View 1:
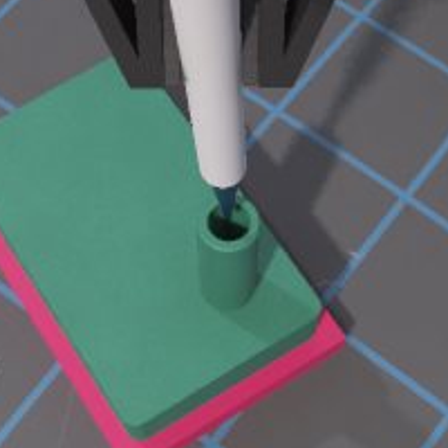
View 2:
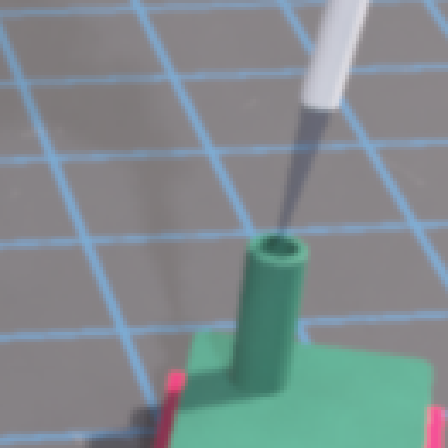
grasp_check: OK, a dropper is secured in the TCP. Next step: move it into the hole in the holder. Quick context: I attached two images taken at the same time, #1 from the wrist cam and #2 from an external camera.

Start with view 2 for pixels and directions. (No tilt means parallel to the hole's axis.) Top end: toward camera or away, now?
away

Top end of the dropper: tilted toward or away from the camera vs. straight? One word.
away

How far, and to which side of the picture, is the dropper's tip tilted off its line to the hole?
7° to the left
